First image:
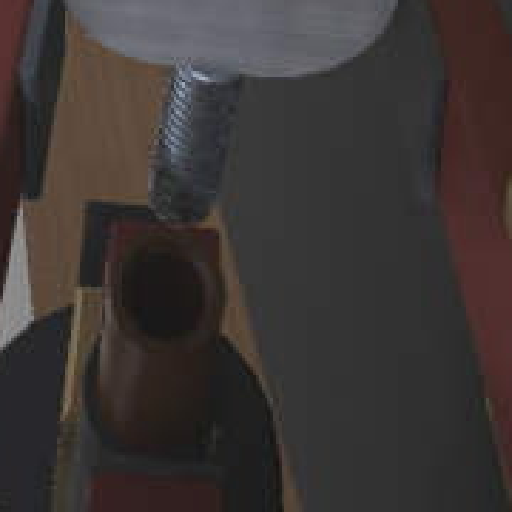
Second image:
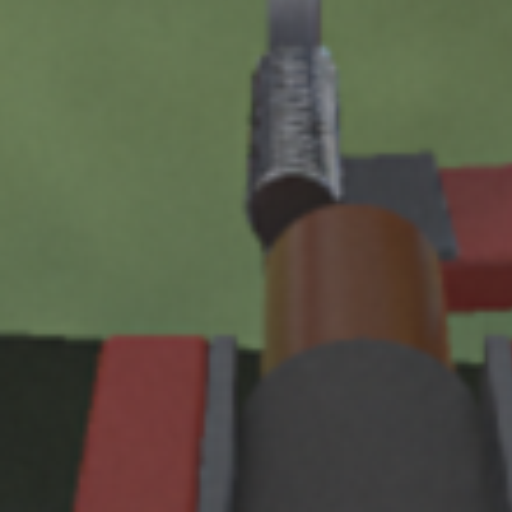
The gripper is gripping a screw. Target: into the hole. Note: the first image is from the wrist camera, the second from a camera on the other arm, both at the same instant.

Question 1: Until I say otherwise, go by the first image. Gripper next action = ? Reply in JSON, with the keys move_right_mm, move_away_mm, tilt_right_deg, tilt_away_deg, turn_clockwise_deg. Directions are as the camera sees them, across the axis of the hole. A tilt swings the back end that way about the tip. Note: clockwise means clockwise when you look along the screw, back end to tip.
{"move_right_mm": 0.2, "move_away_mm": -4.4, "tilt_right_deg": -2, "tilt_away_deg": 0, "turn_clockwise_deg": 0}
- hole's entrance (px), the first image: (167,289)
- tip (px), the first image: (181,193)
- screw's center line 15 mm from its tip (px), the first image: (201,95)
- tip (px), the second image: (293,212)
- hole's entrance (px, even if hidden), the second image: (352,281)
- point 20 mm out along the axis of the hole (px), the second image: (345,131)
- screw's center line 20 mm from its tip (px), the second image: (294,87)
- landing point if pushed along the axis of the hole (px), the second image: (293,285)
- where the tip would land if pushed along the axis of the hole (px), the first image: (172,248)
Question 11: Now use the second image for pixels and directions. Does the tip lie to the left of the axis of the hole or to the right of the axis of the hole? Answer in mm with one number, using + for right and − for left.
-4
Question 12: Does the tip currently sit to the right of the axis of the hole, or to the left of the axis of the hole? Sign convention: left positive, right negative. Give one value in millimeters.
+4
